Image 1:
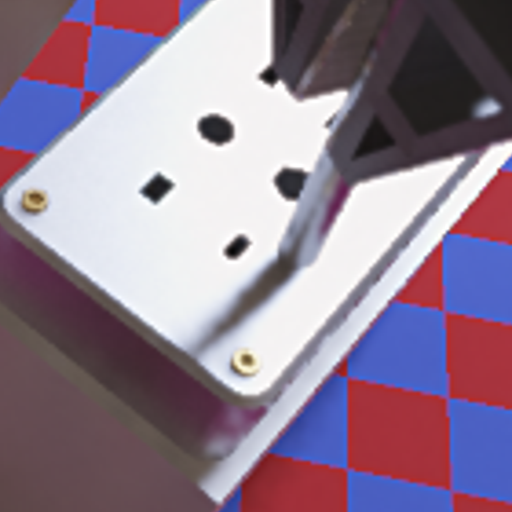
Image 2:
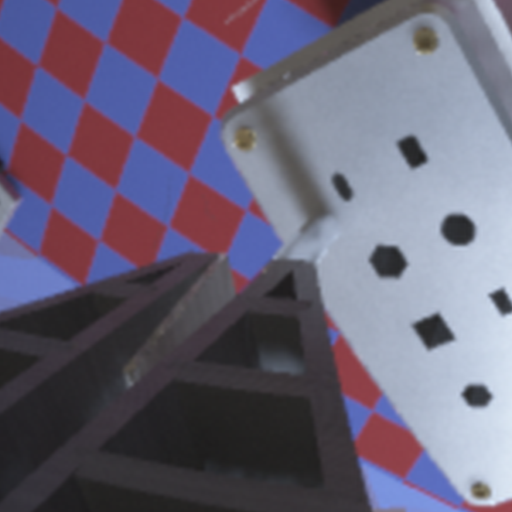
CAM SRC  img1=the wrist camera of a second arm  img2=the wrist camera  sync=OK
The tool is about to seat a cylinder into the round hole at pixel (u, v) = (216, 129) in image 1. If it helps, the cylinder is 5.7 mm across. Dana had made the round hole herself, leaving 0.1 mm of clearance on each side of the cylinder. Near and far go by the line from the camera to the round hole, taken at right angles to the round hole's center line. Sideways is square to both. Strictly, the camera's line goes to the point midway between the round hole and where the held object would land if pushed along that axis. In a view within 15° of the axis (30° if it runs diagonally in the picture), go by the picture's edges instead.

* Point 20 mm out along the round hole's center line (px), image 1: (257, 41)
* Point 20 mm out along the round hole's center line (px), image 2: (435, 286)
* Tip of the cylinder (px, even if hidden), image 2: (324, 227)
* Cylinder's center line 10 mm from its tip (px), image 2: (306, 248)
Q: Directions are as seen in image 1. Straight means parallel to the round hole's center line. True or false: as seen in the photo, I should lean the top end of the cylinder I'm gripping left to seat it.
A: False
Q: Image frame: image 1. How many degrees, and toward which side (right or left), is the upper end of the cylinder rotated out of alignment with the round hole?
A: 4° to the left
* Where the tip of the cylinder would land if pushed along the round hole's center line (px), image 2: (325, 226)
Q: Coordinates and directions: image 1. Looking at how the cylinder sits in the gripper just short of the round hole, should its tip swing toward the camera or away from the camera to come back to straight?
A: Its tip should swing 3° toward the camera.
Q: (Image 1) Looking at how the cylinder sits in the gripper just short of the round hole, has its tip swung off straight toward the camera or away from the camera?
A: Its tip has swung 3° away from the camera.
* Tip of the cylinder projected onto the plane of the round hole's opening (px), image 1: (295, 255)
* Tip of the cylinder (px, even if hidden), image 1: (296, 254)
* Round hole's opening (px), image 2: (458, 229)
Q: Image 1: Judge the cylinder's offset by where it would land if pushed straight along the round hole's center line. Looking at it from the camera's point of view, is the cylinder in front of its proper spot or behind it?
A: front
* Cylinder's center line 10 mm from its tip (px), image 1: (315, 215)
